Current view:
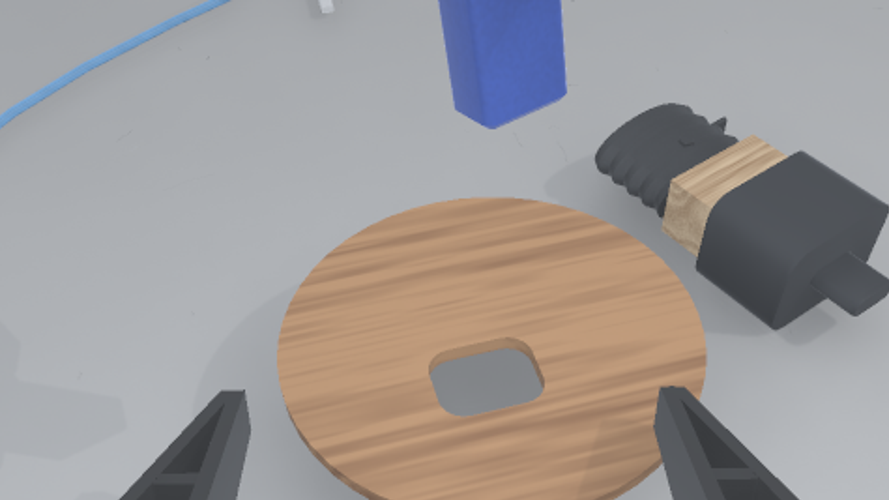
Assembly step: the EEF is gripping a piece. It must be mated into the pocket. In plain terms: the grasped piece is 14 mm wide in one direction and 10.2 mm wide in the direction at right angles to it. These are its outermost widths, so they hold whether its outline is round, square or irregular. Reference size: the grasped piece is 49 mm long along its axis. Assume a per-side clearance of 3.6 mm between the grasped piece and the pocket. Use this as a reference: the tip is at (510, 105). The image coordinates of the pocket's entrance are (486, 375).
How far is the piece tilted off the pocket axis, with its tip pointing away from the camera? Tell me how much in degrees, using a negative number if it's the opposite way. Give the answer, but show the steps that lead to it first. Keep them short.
Tip at (510, 105)
10 mm back along its center line: (503, 33)
If it were straight, that would be at (512, 39)
The difference has a component of 7.1 px away from the camera
At about 4.21 px/mm, that's 7.1 / 4.21 = 1.7 mm
Its top leans asin(1.7 / 10) = 10° that way, so its tip points towards the camera
So: -10
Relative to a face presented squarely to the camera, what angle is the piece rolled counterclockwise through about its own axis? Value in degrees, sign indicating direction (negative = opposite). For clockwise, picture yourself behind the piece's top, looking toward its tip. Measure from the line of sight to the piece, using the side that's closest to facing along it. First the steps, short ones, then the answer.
Across its tip, its midline runs from (474, 121) to (546, 90)
Square to the camera, that would run from (467, 112) to (554, 99)
So it's rolled about 31° counterclockwise
So: 31
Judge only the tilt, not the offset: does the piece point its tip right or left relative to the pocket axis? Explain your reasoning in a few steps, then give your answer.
Tip at (510, 105)
10 mm back along its center line: (503, 33)
If it were straight, that would be at (512, 39)
The difference has a component of 9.8 px left
At about 7.47 px/mm, that's 9.8 / 7.47 = 1.3 mm
Its top leans asin(1.3 / 10) = 7° that way, so its tip points right
So: Right
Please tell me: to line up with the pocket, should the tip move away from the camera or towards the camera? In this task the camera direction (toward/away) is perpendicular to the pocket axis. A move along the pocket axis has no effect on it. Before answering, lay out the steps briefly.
Tip at (510, 105), pocket at (486, 375)
Gap along the axis ≈ 60.4 mm
Pushed straight in, it lands at (502, 380)
Its miss has a component of 4.3 px towards the camera
Scale that way ≈ 3.94 px/mm
Offset = 4.3 / 3.94 = 1.1 mm
So: Away
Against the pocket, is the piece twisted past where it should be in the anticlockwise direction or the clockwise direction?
anticlockwise
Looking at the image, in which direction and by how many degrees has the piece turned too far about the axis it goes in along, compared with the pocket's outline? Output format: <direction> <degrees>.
counterclockwise 17
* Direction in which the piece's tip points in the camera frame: [0.15, 0.69, 0.70]
